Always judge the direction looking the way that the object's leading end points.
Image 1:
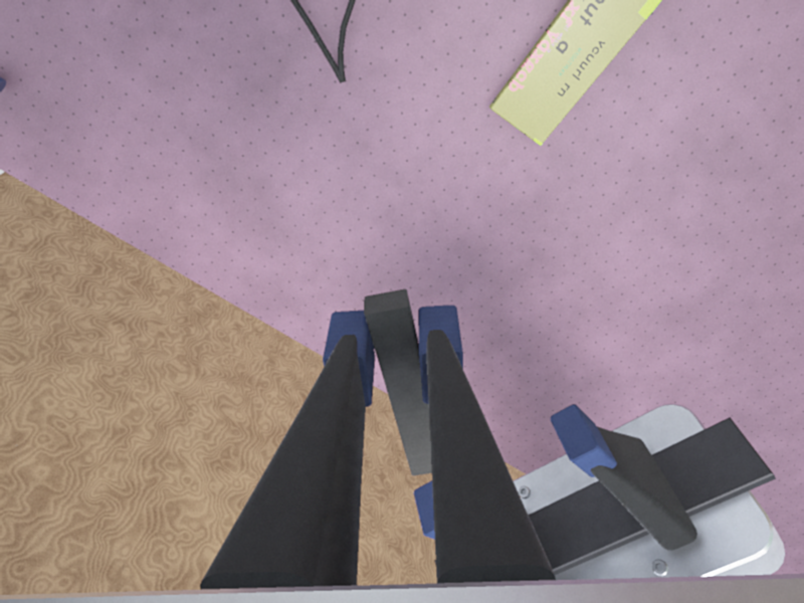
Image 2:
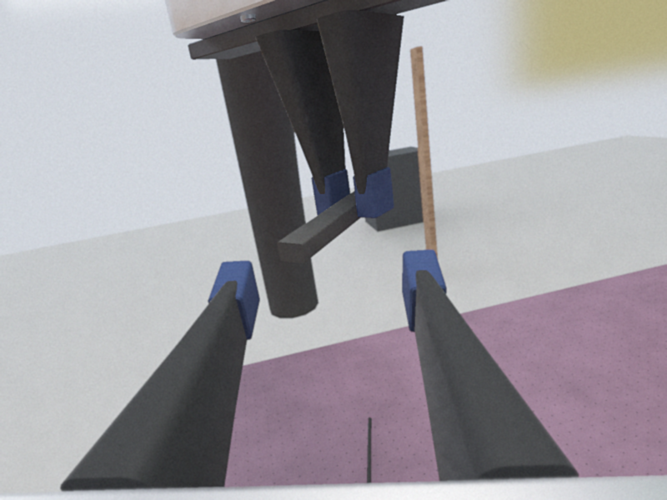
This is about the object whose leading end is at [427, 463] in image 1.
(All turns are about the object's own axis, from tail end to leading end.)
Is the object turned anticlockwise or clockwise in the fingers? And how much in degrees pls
Anticlockwise, 3°
